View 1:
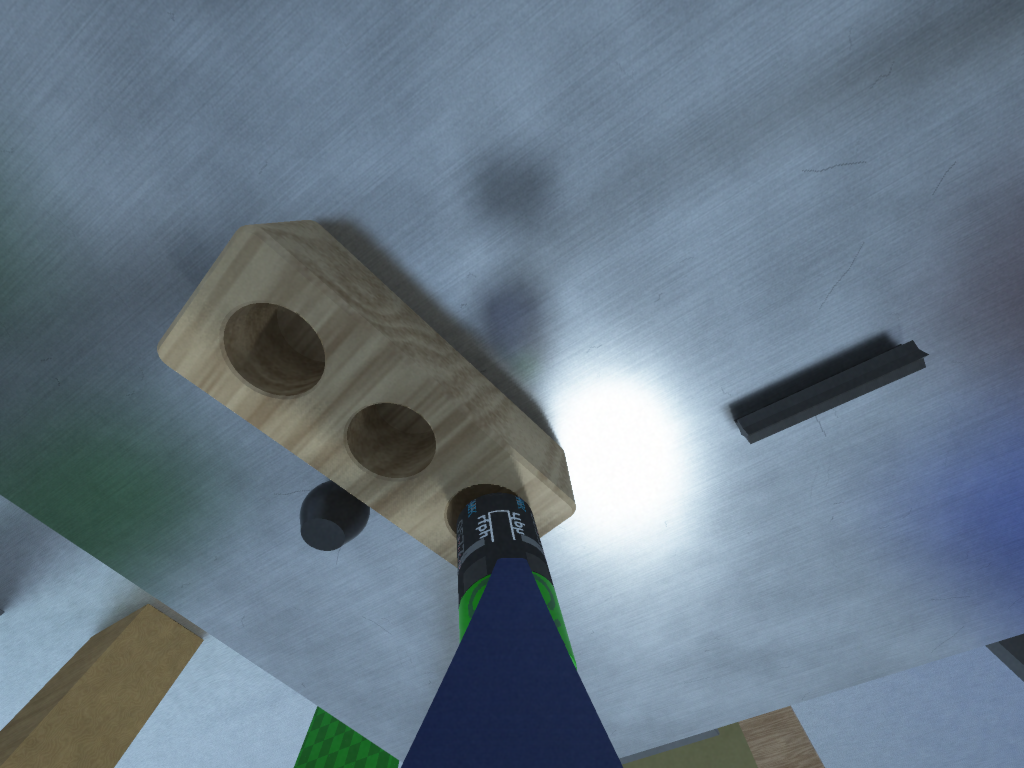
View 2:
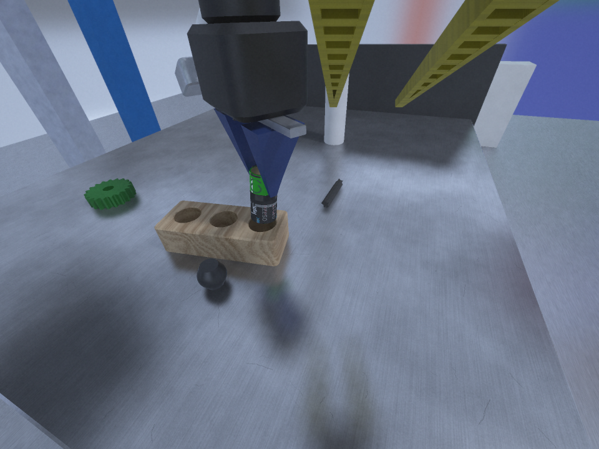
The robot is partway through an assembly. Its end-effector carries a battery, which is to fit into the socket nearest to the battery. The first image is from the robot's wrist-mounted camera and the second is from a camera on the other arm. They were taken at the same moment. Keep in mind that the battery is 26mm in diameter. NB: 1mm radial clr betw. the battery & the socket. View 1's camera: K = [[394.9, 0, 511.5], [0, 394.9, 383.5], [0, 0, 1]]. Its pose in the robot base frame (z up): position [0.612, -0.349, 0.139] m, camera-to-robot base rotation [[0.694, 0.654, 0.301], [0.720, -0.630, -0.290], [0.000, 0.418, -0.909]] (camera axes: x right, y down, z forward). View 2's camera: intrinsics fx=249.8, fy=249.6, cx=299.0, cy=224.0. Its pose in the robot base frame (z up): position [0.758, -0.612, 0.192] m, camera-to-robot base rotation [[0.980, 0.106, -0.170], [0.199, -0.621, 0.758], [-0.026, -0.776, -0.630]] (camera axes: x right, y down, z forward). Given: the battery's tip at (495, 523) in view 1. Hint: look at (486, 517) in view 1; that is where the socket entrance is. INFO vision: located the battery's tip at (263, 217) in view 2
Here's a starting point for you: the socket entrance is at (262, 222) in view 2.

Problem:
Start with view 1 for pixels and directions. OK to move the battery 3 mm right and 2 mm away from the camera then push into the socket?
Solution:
Not yet. That move goes the wrong way. Tilt the battery's tail end 8° left and 3° away from the camera, pivoting on its tip. Shift the battery 3 mm left and 2 mm away from the camera. Then slide it straight in.
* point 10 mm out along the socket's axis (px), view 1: (485, 540)
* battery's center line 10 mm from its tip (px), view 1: (498, 546)
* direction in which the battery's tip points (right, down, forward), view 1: [-0.15, -0.38, 0.91]
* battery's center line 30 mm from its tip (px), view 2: (263, 190)
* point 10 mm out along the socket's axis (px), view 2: (261, 214)
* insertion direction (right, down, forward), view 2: [0.03, 0.78, 0.63]
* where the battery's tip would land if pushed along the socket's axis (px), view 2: (264, 220)
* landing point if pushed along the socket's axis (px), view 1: (495, 514)
